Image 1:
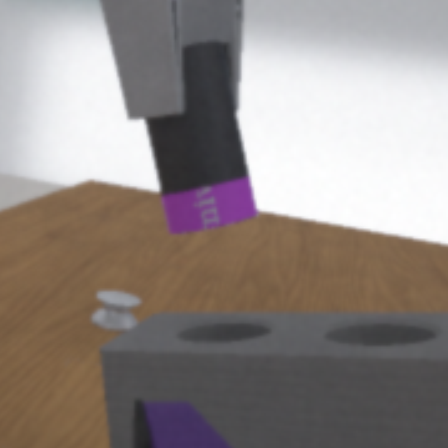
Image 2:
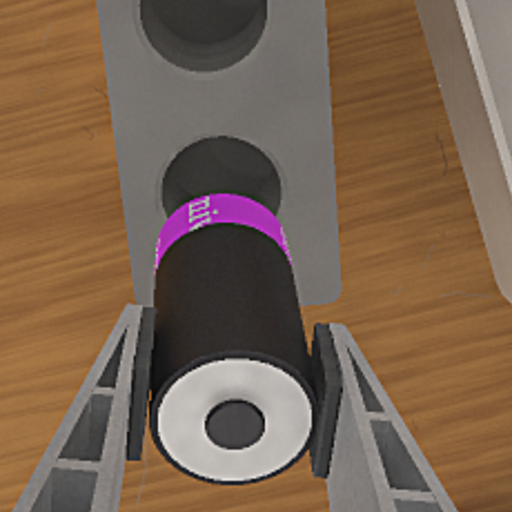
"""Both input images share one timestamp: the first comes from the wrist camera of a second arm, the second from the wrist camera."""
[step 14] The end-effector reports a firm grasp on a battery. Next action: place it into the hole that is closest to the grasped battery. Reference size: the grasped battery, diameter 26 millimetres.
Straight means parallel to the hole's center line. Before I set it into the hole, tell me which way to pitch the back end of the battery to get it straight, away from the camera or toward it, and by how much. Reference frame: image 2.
Toward the camera by 7°

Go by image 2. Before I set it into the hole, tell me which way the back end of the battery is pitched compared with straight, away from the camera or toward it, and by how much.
Away from the camera by 7°

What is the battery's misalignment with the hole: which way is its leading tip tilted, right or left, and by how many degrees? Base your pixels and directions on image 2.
Left, 2 degrees

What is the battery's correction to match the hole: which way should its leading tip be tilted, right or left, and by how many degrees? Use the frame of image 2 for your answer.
Right, 2 degrees
